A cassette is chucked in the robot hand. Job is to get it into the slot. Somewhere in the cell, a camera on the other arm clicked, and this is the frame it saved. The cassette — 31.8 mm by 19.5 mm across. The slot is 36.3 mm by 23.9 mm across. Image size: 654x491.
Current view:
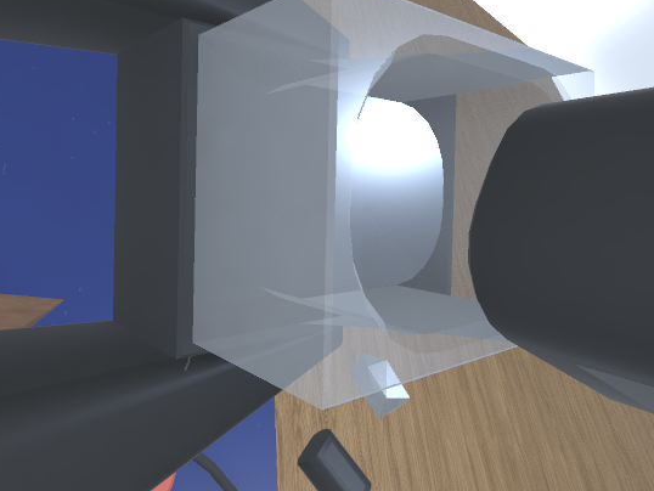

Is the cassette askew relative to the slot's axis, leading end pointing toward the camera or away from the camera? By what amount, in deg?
Away, 8 degrees
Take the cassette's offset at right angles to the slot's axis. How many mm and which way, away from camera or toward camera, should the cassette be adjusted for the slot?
4.0 mm toward the camera.
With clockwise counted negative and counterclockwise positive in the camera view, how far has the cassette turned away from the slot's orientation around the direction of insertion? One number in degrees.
-26°
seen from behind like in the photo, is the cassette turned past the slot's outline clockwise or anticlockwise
clockwise
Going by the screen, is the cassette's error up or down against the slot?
The error is down on the screen.
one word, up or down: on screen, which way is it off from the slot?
down
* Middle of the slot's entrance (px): x=496, y=196
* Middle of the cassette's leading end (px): x=582, y=262
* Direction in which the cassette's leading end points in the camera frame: [-0.48, -0.02, 0.87]
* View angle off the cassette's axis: 61 degrees
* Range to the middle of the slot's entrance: 5.2 cm
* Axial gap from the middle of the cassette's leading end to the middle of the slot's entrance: 6.0 mm
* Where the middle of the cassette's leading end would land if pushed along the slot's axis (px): x=515, y=254
